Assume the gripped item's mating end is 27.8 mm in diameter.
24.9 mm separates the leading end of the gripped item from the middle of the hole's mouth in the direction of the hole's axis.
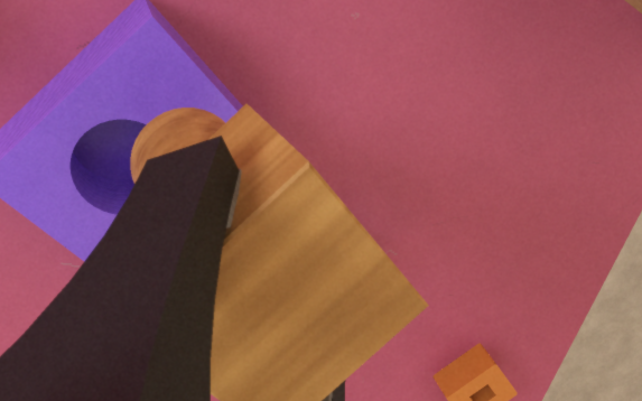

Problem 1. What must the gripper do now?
Swing the gripped item's back end 5° left and 4° away from the camera, pivoting on its tip. Move the gripped item 16 mm left and 9 mm away from the camera. Then slide it straight in.
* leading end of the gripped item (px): [187, 163]
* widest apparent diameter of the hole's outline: 106 px
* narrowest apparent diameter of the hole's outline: 95 px
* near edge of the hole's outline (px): [110, 120]
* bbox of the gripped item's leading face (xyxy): [130, 107, 241, 215]
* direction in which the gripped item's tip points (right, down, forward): [-0.37, -0.51, 0.78]
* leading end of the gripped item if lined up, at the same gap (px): [132, 210]
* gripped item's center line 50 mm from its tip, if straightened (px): [224, 270]
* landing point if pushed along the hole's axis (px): [174, 126]
